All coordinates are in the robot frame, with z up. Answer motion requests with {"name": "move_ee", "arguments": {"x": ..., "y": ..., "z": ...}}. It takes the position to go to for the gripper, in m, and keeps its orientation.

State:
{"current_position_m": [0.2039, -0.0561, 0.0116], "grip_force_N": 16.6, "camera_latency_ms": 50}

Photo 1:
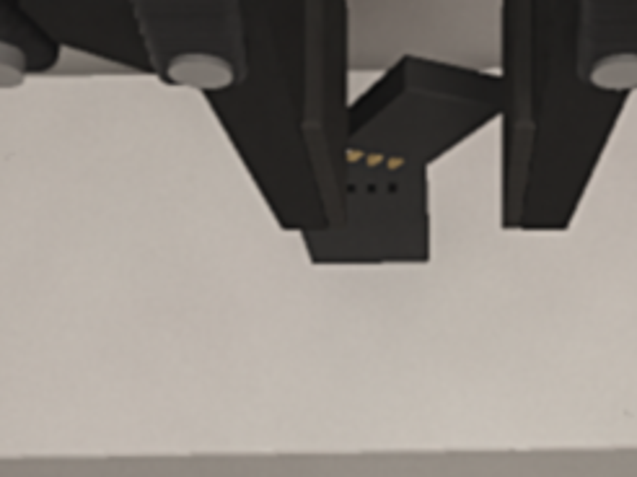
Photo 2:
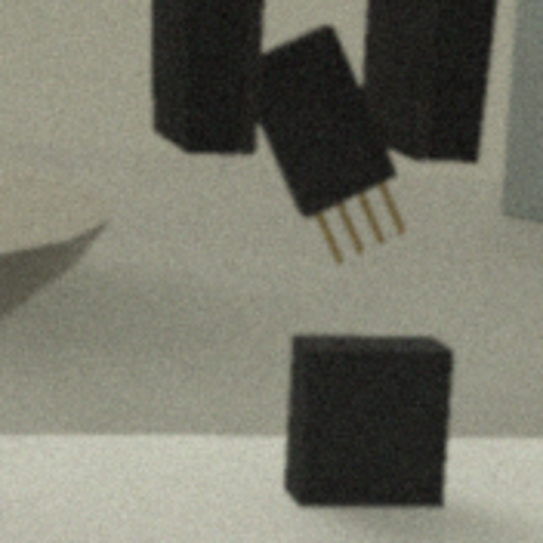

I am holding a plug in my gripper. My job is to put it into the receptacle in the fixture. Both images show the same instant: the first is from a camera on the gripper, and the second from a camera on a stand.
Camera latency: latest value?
50 ms
